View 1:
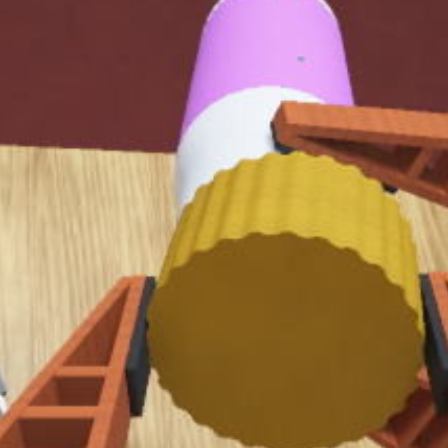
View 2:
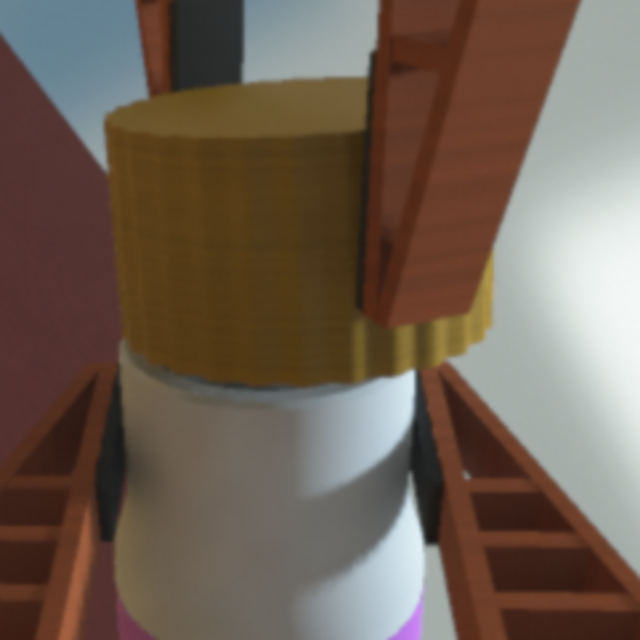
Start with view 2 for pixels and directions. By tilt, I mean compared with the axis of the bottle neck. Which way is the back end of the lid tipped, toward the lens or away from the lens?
Away from the lens
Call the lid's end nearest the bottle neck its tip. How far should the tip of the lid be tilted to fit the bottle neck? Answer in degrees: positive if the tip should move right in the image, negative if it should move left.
-2.2°
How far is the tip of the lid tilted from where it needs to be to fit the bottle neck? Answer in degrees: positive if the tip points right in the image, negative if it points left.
+2.2°
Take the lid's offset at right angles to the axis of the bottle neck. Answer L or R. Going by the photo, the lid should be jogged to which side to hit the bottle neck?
L
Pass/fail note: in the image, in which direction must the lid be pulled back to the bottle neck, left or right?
Left
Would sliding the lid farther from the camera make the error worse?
No
